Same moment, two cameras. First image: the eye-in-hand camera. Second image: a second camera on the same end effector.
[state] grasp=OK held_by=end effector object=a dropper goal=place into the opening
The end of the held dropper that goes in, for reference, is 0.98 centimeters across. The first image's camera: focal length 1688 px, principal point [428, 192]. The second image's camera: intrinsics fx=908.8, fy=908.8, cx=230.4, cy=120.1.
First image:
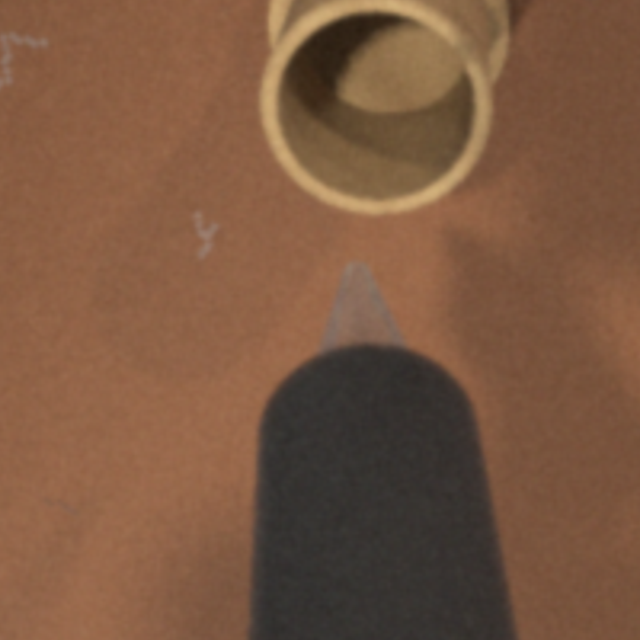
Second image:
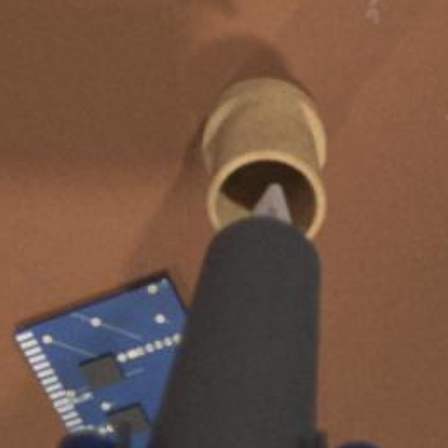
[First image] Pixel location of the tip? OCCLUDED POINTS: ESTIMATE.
[356, 272]
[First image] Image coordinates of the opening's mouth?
[376, 107]
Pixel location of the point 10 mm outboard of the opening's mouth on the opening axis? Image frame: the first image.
[369, 147]
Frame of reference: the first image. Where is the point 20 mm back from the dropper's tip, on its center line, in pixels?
[365, 401]
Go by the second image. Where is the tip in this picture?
[275, 190]
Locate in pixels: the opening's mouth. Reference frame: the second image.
[266, 206]
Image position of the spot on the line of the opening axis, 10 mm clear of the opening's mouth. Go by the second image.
[267, 234]
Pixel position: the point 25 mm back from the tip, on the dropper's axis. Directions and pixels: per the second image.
[261, 269]
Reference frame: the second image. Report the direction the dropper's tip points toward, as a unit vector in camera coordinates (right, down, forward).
[0.11, -0.31, 0.94]
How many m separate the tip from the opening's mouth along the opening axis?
0.0137 m
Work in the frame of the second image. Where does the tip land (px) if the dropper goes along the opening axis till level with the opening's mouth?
[272, 155]
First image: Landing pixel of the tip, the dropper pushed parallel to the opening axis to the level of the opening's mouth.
[366, 208]
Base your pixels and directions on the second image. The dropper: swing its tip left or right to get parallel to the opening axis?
Left
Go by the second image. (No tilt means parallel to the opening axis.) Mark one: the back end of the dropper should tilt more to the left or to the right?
right
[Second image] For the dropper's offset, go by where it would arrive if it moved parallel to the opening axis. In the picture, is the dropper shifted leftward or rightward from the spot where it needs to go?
It's shifted rightward.
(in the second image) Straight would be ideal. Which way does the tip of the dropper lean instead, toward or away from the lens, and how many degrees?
Away from the lens, 2.3°
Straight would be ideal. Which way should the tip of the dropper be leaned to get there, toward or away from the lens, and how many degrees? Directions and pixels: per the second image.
Toward the lens, 2.3°
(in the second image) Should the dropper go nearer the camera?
No
